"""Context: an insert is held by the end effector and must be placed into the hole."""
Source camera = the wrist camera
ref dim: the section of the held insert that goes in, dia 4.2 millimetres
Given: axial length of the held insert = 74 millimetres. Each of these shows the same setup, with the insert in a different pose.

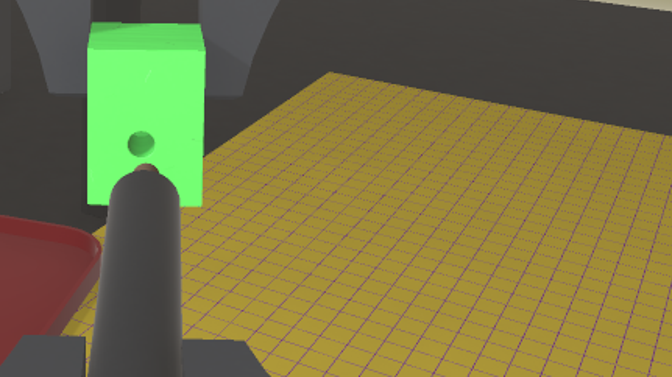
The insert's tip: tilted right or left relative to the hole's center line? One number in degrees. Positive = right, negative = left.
2

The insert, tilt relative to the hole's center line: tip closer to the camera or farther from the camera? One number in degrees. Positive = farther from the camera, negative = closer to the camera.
-2

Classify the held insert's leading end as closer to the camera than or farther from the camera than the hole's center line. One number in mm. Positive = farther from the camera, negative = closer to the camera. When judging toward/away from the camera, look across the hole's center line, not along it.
1.9

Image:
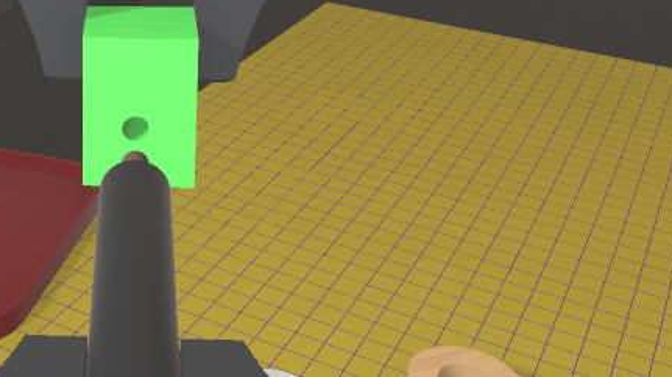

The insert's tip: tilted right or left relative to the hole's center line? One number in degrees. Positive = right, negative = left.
0

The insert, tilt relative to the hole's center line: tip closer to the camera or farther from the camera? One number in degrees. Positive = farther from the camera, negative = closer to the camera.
0

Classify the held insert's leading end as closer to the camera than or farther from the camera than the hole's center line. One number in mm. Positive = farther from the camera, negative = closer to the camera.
0.0

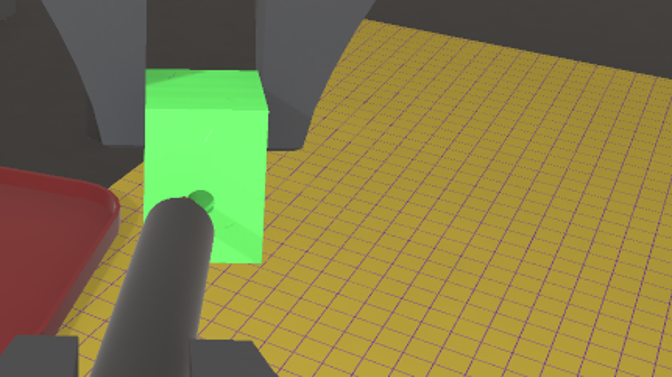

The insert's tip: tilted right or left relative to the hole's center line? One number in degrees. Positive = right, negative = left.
7

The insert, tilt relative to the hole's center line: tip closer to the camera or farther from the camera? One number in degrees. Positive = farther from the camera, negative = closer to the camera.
10

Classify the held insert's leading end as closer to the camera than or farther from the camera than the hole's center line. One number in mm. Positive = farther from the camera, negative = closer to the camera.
-0.3

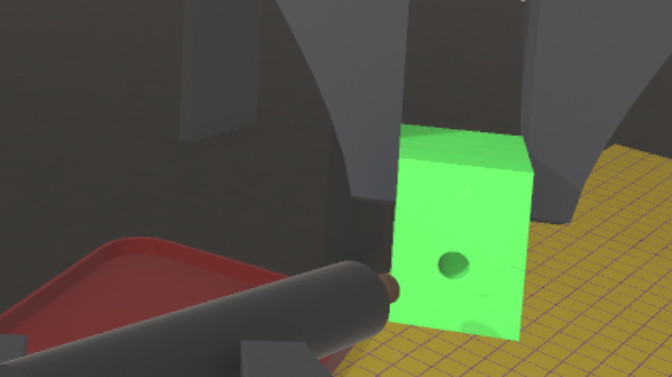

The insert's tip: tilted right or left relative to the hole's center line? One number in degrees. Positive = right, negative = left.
26

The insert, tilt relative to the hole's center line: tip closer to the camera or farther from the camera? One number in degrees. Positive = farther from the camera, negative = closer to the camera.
14

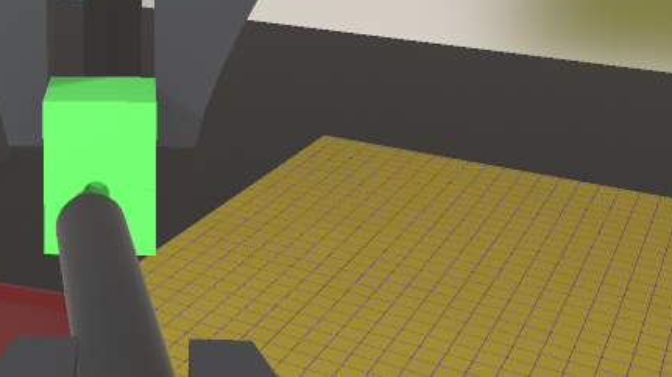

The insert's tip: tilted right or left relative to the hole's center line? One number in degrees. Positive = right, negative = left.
-8

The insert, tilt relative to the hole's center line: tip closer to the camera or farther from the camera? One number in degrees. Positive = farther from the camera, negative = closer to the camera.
1

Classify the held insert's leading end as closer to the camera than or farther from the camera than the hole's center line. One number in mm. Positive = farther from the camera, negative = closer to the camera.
-2.9
